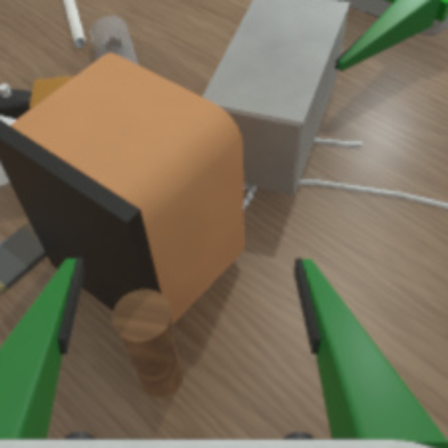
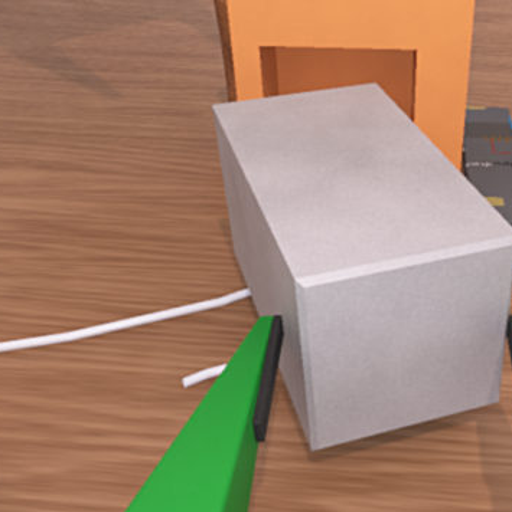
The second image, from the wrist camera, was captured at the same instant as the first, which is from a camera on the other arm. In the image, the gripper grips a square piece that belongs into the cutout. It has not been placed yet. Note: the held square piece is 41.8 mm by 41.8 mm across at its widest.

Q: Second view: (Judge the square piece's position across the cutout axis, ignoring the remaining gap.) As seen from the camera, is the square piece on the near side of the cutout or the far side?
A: far
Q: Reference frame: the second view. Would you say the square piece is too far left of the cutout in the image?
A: Yes
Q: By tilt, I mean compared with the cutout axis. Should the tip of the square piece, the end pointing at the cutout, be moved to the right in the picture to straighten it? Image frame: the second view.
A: Yes
